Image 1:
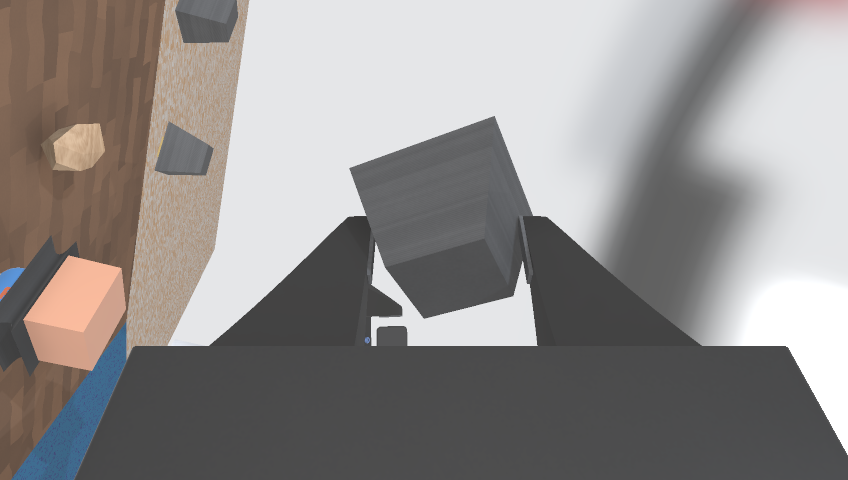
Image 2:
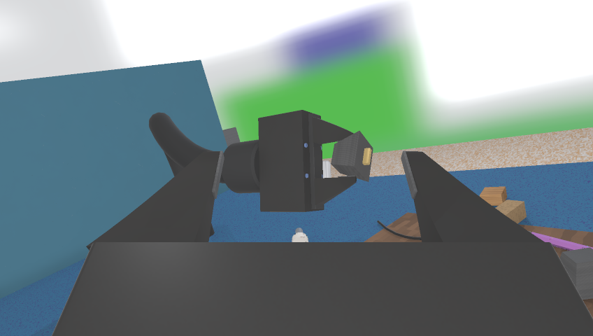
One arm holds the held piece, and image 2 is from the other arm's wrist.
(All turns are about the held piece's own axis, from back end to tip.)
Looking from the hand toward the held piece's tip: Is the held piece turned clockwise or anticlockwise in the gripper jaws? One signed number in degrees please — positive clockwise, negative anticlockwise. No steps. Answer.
-23
